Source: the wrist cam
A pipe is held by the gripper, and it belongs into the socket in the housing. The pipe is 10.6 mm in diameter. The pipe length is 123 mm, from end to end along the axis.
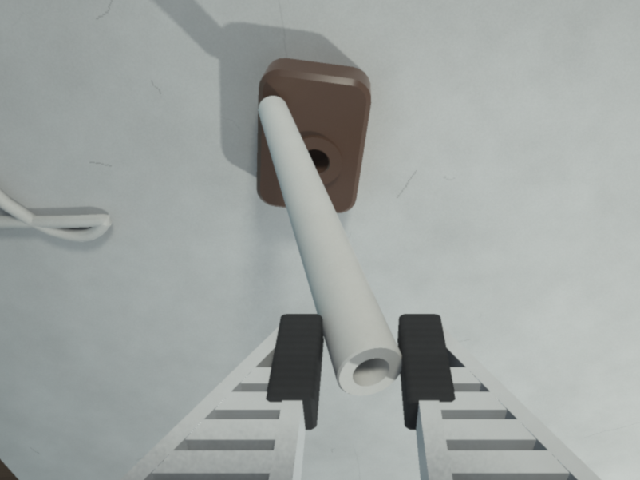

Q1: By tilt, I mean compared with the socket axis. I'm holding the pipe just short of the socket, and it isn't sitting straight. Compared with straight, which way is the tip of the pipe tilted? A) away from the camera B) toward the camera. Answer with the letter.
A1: A
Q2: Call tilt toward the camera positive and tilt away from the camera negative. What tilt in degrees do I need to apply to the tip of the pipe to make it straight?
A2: +8°
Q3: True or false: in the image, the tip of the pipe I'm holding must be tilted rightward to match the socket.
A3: True
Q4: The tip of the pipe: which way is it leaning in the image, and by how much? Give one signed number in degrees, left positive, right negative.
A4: 14°
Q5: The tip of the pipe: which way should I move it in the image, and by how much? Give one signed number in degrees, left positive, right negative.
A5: -14°
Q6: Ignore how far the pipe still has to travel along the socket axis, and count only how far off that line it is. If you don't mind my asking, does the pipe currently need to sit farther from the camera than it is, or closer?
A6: farther
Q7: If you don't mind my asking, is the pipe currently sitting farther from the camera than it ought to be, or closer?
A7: closer
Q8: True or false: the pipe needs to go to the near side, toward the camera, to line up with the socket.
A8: False
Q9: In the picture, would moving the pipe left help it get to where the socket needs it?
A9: No
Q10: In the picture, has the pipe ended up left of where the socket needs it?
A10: Yes
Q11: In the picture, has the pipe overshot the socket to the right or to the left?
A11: It has overshot to the left.
